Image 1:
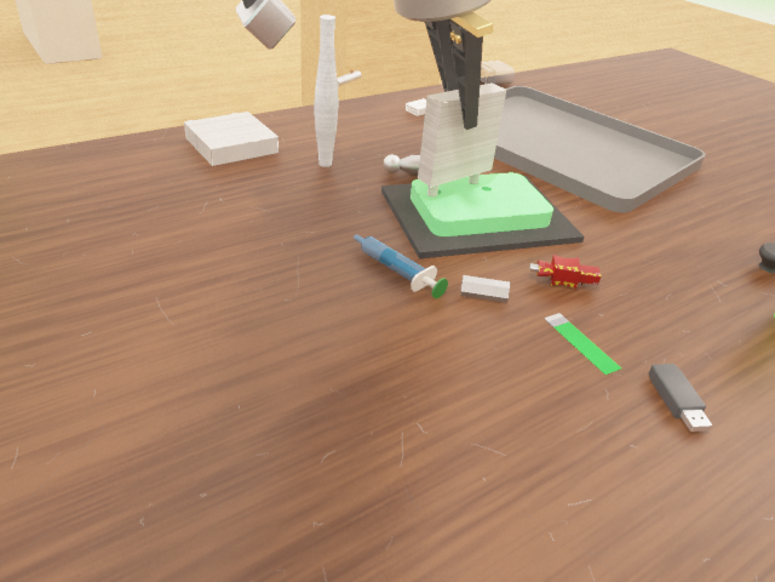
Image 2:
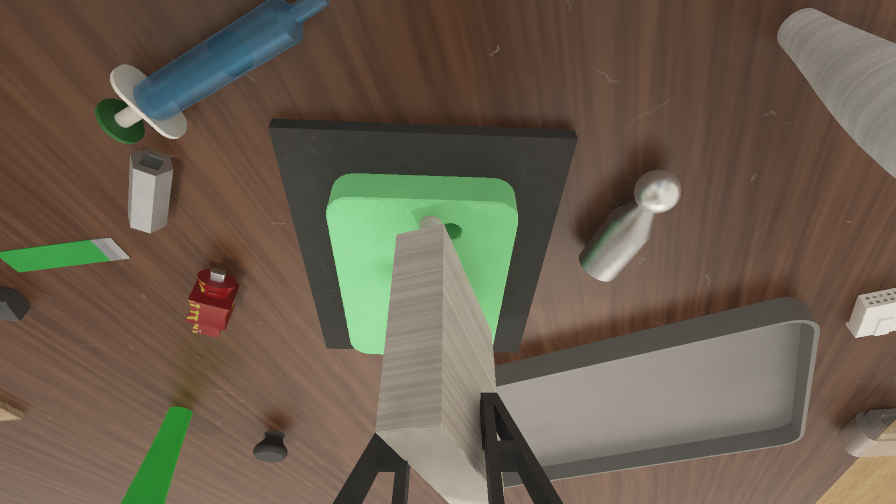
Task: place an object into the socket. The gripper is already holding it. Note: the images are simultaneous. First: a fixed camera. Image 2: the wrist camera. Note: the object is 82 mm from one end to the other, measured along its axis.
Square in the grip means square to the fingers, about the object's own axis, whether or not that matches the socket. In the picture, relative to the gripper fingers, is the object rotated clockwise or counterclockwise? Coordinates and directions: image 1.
It's rotated counterclockwise.
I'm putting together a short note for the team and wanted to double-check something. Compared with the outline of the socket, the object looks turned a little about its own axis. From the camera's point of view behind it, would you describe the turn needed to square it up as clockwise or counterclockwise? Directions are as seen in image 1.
Clockwise
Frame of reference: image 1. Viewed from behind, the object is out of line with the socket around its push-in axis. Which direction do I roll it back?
Clockwise
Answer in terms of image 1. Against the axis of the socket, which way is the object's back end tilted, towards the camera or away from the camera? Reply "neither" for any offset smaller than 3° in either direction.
neither
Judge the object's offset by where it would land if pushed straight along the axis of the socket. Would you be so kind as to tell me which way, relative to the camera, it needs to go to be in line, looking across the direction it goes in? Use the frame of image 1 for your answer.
Away from the camera
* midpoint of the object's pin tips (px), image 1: (453, 188)
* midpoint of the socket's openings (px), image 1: (461, 190)
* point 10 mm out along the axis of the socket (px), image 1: (463, 179)
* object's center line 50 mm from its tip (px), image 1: (461, 132)
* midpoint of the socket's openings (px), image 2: (447, 271)
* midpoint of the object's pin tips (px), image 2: (449, 262)
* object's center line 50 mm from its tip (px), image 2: (450, 373)
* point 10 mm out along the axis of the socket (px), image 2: (447, 290)
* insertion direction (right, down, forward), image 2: [0.00, -0.72, 0.69]
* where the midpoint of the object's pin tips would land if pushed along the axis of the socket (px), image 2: (449, 259)
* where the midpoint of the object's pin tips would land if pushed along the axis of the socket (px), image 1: (453, 190)
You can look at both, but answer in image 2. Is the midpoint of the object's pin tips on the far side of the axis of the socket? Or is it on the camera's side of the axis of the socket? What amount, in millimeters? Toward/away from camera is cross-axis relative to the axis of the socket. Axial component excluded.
camera's side, 7.5 mm
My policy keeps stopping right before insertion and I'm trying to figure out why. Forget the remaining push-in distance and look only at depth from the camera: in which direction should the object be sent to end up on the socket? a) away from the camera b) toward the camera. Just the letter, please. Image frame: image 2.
a
